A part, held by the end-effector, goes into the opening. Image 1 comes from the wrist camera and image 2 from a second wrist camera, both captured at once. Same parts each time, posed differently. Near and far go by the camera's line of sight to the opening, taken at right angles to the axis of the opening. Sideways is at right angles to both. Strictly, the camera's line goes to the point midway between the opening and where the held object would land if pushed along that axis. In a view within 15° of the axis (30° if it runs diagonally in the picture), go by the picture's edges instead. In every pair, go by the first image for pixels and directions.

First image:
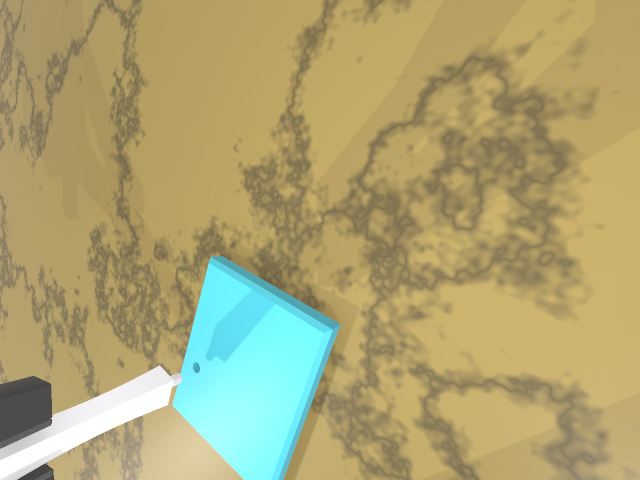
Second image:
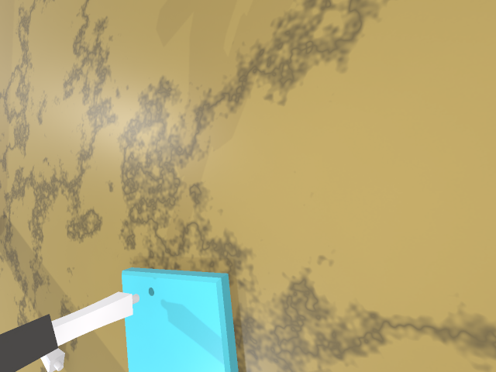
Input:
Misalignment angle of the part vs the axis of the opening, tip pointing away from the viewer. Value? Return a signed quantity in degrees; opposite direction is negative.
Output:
-2.2

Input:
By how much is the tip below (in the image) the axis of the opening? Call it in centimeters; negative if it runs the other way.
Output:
0.1

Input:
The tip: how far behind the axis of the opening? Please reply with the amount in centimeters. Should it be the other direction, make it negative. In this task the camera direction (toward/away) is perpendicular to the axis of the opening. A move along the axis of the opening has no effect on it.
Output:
0.1
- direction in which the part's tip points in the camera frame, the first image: [0.52, -0.02, 0.86]
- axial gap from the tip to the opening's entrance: 0.8 cm

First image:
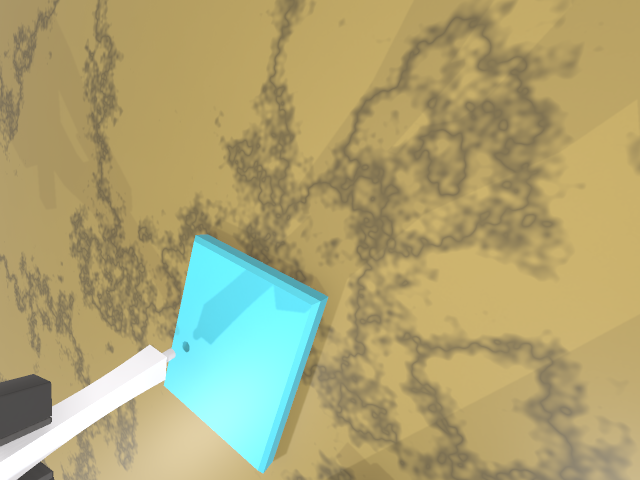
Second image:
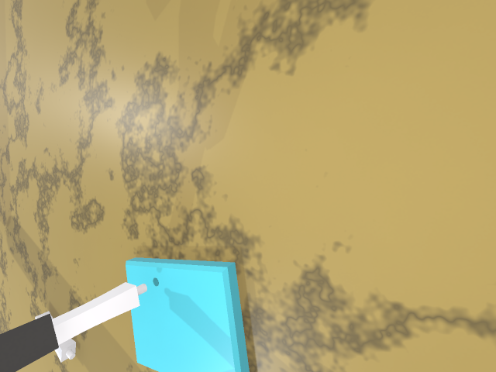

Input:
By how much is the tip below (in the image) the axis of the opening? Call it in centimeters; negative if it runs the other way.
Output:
0.0

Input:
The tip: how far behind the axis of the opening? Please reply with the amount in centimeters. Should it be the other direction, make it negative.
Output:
0.0
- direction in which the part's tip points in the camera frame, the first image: [0.44, -0.22, 0.87]
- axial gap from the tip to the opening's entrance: 0.6 cm

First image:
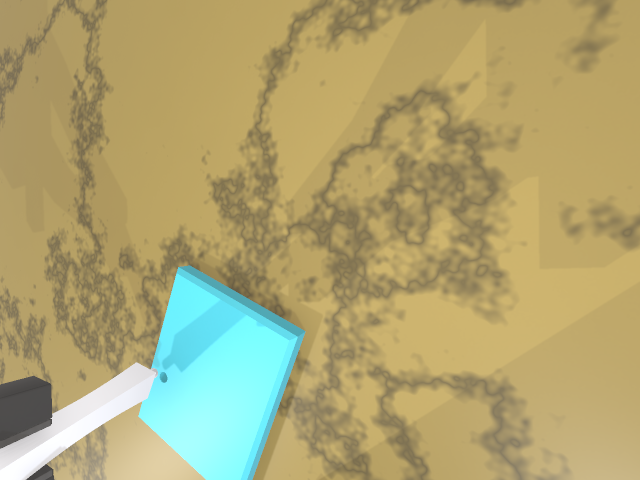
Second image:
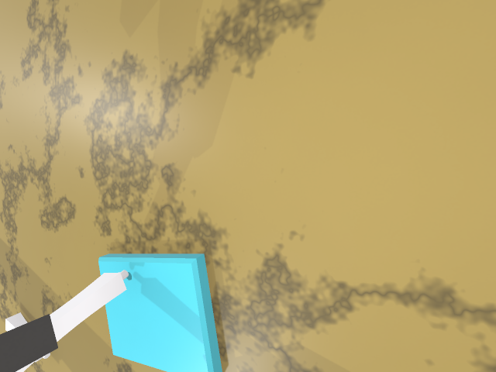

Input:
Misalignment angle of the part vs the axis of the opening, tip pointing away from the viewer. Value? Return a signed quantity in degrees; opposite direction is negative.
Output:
11.0

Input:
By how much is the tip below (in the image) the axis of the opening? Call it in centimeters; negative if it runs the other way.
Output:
-0.3

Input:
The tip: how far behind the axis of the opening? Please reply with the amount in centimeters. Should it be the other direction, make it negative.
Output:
0.0
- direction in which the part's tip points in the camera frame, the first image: [0.19, -0.02, 0.98]
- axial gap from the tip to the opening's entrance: 0.3 cm
